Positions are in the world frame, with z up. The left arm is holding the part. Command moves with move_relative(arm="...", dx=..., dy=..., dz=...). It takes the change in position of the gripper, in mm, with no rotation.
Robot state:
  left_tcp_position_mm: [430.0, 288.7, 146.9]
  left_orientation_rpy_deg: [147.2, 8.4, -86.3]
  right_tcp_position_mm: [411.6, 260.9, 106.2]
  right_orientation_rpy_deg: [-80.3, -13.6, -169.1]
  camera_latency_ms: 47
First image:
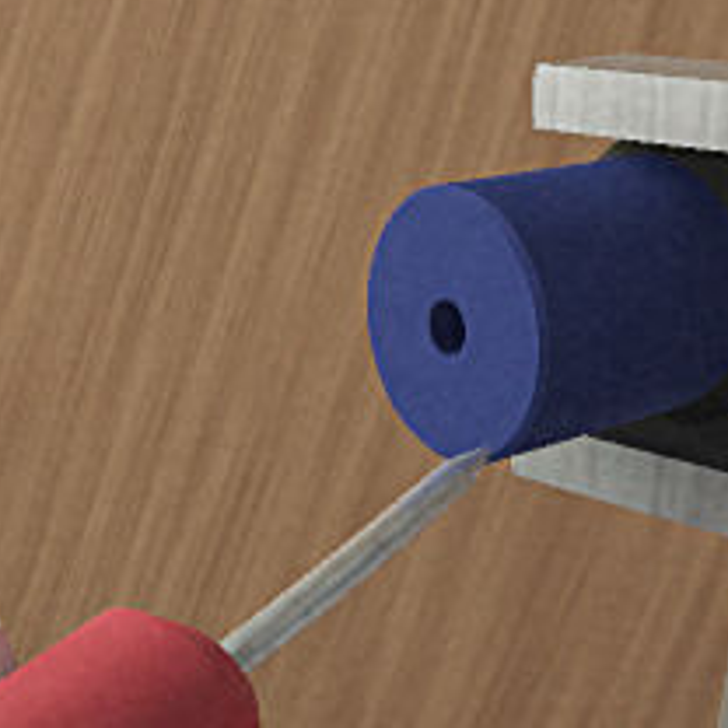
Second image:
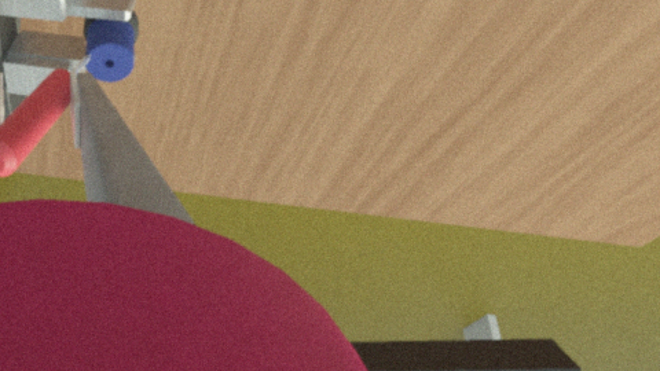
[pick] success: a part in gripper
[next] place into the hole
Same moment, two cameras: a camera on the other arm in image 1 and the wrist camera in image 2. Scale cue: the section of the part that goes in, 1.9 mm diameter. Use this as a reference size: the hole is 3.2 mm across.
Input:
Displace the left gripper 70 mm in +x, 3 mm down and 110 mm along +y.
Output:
move_relative(arm="left", dx=70.0, dy=110.0, dz=-3.0)
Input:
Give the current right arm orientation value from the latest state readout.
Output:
[-80.3, -13.6, -169.1]
